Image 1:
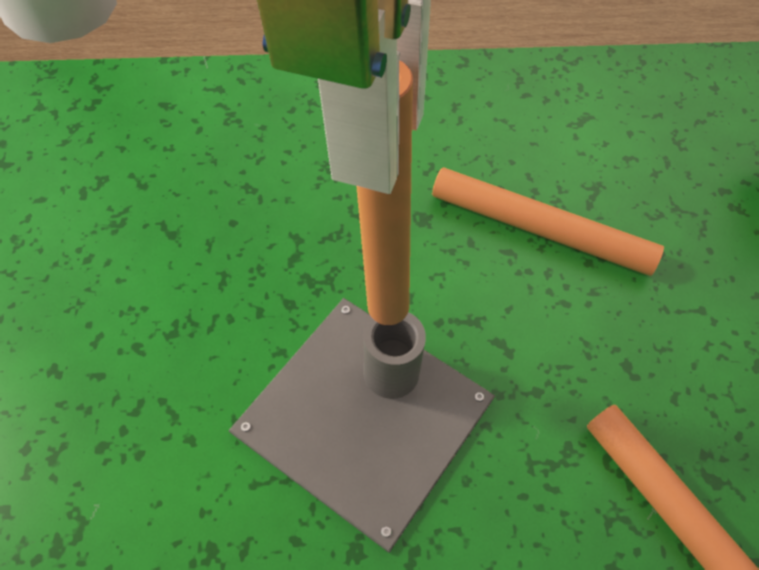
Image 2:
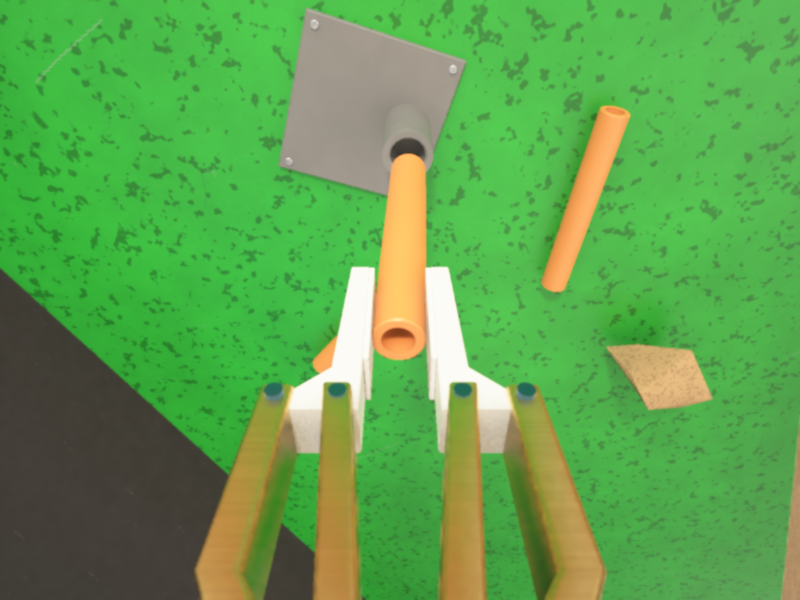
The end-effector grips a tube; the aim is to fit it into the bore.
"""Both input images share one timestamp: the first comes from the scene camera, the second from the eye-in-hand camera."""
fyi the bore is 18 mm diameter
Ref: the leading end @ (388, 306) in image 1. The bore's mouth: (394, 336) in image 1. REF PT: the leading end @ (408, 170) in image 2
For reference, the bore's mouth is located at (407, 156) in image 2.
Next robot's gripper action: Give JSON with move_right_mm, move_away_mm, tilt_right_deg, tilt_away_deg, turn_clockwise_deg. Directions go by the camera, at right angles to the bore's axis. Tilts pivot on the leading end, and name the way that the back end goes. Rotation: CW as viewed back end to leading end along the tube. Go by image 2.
{"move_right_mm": -0.2, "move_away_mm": 3.6, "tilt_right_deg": 2, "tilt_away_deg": 3, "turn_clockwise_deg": 0}
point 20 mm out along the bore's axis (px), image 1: (396, 313)
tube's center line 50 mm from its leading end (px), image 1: (385, 235)
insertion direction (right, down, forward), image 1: [-0.02, 0.52, 0.86]
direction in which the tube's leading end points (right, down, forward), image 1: [0.03, 0.50, 0.87]
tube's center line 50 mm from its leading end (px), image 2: (405, 222)
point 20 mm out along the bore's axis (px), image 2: (408, 174)
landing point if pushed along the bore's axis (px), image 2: (407, 149)
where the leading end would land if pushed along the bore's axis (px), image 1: (386, 333)

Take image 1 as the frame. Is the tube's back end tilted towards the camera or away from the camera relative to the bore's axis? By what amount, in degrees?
towards, 1 deg
